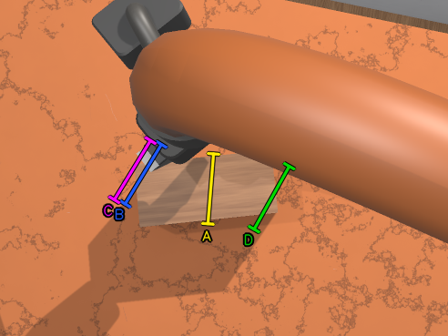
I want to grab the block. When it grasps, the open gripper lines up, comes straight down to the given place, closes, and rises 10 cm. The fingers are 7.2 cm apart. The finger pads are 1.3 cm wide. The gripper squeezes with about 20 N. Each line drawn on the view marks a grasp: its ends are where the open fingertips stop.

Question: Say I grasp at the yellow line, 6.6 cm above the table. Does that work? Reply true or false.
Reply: true
